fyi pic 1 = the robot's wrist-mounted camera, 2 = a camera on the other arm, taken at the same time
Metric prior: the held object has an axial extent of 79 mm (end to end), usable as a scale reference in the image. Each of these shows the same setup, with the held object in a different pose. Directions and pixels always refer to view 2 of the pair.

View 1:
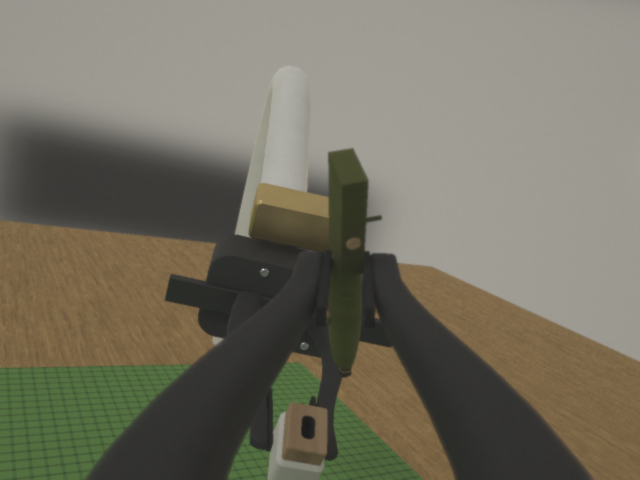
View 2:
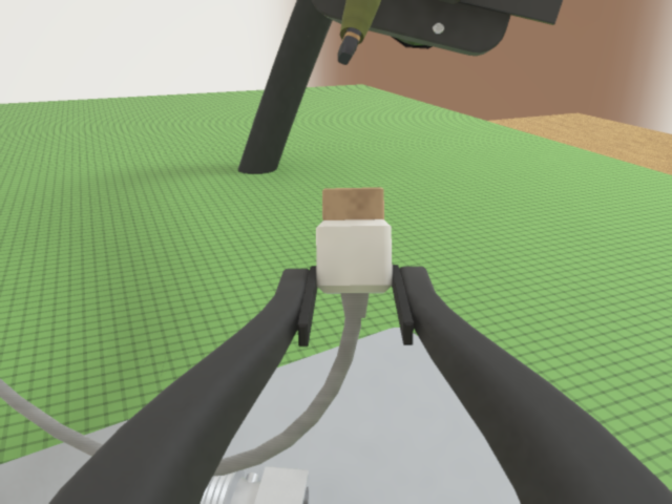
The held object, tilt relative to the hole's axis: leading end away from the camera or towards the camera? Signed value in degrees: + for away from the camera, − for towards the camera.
-6.9

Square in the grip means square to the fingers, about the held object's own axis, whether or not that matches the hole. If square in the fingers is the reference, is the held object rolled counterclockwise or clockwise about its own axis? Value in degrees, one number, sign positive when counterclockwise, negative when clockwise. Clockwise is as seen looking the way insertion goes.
+16.7

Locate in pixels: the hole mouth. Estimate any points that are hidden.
(353, 194)

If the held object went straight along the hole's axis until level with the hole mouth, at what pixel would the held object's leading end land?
(346, 195)

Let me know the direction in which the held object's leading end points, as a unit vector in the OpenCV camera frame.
[-0.28, 0.94, -0.19]

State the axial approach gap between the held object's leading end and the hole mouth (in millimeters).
34.8

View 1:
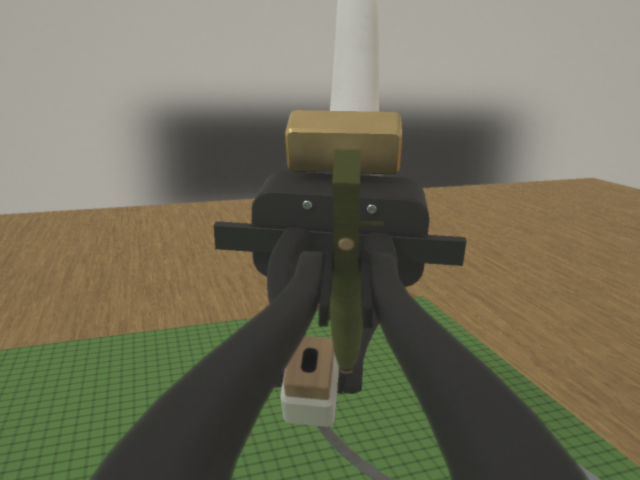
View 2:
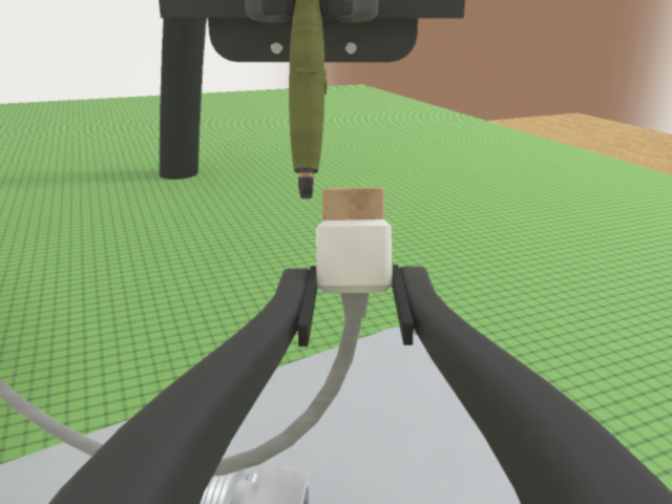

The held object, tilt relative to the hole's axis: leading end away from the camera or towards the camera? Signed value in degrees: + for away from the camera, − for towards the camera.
0.0

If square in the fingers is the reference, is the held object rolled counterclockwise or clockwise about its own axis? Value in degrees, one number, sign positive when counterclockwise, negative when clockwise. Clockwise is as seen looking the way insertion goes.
-0.2

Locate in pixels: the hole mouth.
(353, 194)

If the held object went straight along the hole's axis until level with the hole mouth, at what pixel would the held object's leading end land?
(305, 197)

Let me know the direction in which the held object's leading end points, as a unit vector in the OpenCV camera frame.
[0.00, 1.00, -0.09]

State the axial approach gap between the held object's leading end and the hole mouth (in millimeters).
0.2

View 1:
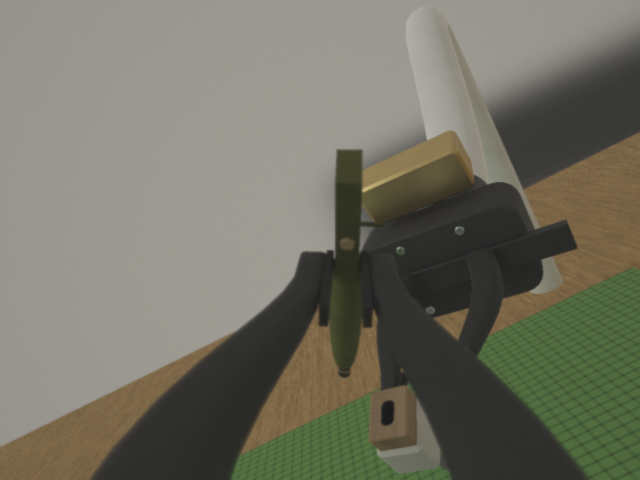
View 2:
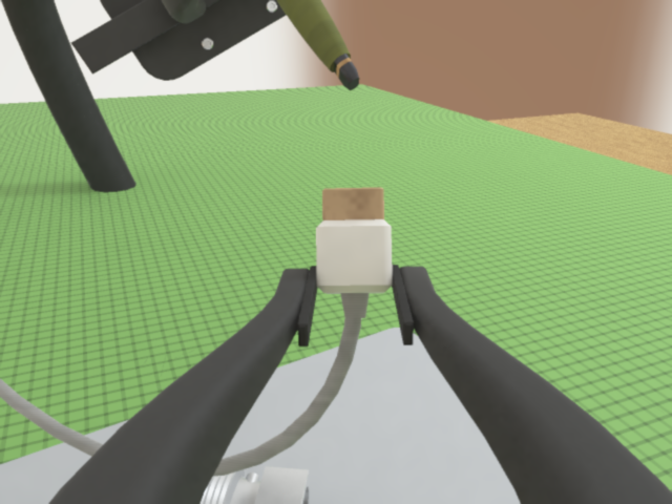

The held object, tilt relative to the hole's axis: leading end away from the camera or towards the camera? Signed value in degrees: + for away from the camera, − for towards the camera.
-0.5

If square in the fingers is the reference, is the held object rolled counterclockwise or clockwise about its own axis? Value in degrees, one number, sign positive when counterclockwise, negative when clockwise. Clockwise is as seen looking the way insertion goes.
0.0

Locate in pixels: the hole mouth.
(353, 194)

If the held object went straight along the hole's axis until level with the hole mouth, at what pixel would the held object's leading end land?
(356, 194)

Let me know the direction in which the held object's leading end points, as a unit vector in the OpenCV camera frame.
[0.53, 0.84, -0.10]

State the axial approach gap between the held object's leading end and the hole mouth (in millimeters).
27.5

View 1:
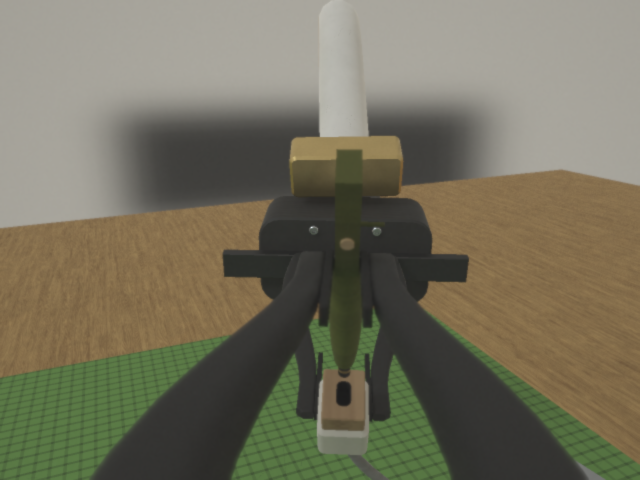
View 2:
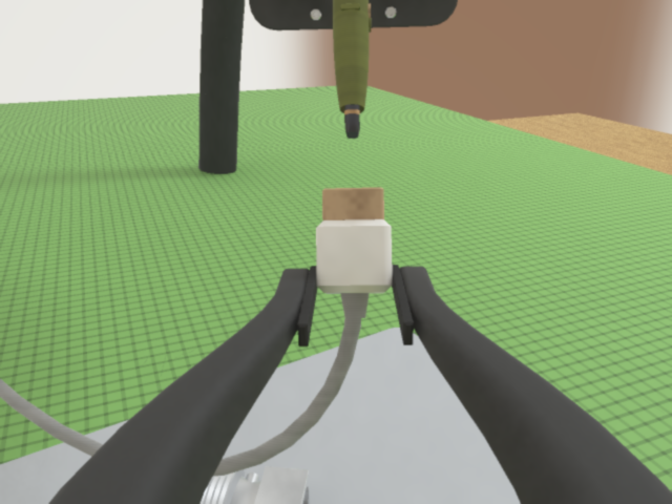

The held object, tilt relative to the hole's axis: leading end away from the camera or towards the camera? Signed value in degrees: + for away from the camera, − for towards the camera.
0.0

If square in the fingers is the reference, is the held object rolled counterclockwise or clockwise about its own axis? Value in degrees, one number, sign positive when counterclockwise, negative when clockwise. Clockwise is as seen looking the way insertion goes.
0.0

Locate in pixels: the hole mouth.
(353, 194)

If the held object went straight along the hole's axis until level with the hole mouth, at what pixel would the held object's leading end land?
(353, 194)

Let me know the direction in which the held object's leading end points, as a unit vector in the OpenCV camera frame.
[0.01, 1.00, -0.09]

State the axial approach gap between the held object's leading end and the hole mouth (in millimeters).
14.9

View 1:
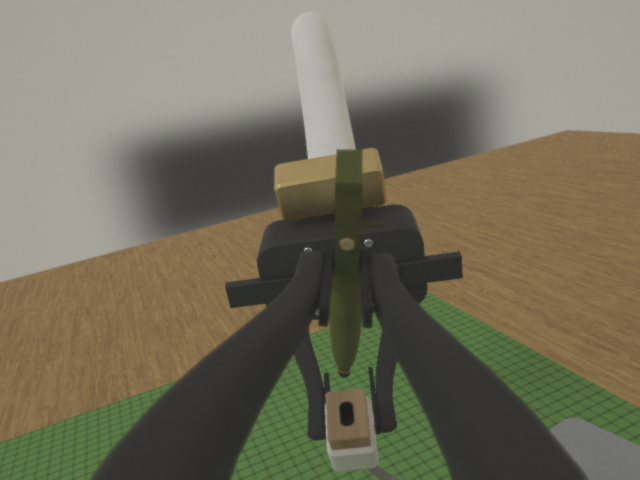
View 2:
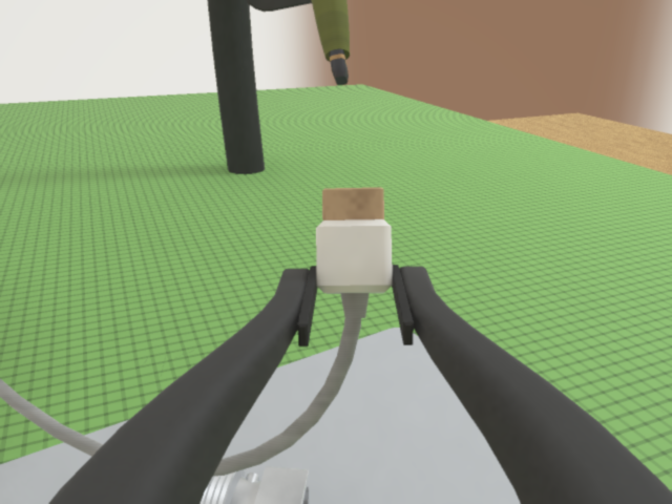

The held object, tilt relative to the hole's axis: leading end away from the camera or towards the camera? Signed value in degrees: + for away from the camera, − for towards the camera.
+0.1

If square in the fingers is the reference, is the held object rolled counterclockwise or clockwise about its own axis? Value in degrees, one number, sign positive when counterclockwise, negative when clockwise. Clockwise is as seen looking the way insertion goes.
0.0

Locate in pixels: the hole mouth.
(353, 194)

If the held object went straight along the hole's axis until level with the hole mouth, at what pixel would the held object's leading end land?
(342, 195)

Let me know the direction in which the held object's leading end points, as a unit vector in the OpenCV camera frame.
[0.14, 0.99, -0.09]

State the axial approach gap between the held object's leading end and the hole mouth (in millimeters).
28.8
